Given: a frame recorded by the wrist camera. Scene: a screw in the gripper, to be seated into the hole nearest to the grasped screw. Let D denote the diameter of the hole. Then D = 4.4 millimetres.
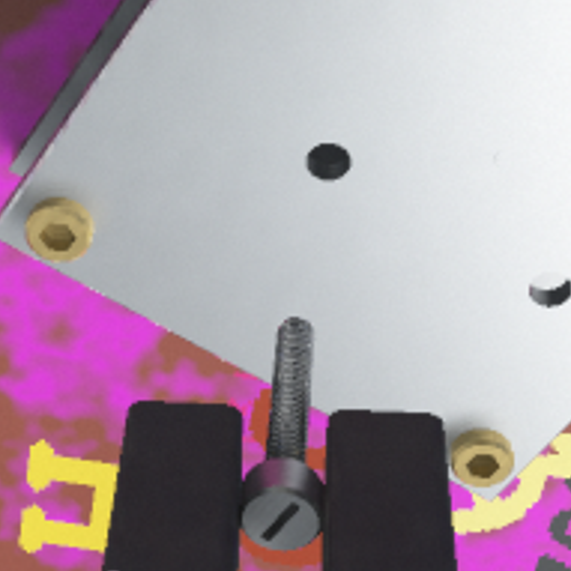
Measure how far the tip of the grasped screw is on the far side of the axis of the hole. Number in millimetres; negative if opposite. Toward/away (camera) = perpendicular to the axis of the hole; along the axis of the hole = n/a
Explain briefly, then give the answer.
Tip at (296, 331), hole at (328, 162)
Gap along the axis ≈ 32.7 mm
Pushed straight in, it lands at (301, 113)
Its miss has a component of 47.6 px nearer to the camera
Scale that way ≈ 8.76 px/mm
Offset = 47.6 / 8.76 = 5.4 mm
=> -5.4
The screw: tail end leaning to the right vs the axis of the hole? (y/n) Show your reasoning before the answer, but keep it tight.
Tip at (296, 331)
20 mm back along its center line: (280, 515)
If it were straight, that would be at (291, 522)
The difference has a component of 10.1 px to the left
At about 14.95 px/mm, that's 10.1 / 14.95 = 0.7 mm
Its tail end leans asin(0.7 / 20) = 2° that way, so its tip points to the right
=> no
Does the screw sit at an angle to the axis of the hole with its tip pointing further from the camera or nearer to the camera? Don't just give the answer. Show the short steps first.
If it were straight, the screw would be seen about 39° from end-on
It's seen about 37° from end-on
Its tail end leans 39 - 37 = 2° nearer to the camera, so its tip points further from the camera
=> further
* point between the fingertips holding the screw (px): (283, 469)
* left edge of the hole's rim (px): (305, 161)
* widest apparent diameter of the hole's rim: 45 px
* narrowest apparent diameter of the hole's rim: 38 px
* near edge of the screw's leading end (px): (296, 315)
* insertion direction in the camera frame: [0.05, -0.47, 0.88]
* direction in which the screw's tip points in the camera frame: [0.09, -0.44, 0.89]
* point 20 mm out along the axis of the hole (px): (328, 287)
